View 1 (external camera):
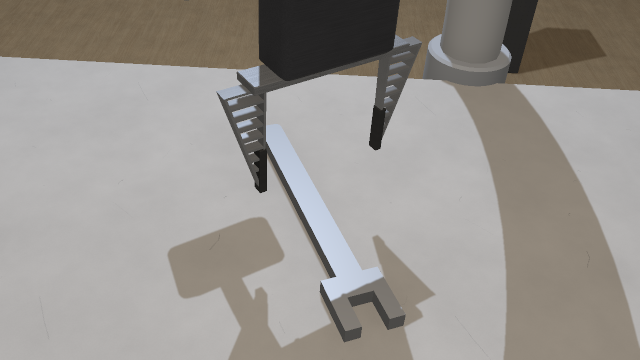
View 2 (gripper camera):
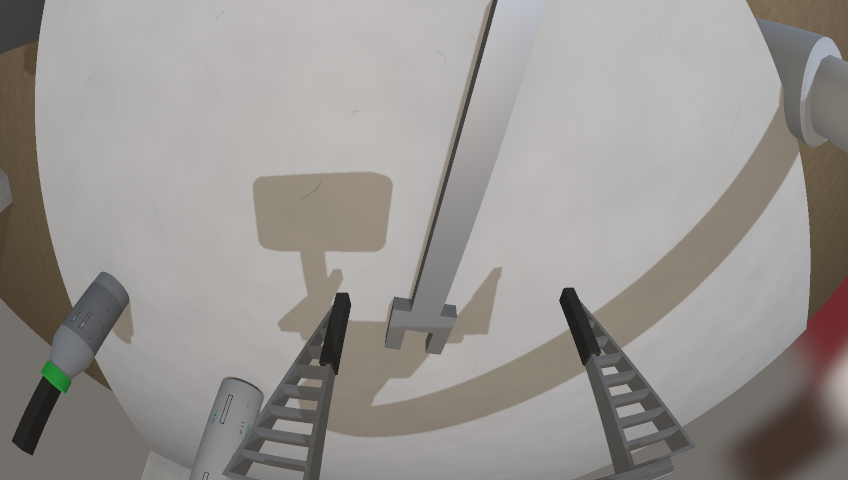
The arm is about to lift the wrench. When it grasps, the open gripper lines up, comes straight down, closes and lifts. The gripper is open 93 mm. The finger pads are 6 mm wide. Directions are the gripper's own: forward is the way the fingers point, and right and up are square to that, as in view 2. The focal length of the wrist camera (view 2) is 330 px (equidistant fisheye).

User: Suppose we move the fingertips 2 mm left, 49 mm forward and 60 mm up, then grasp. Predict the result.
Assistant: It swings in the fingers, since they grip too far from its center of mass.
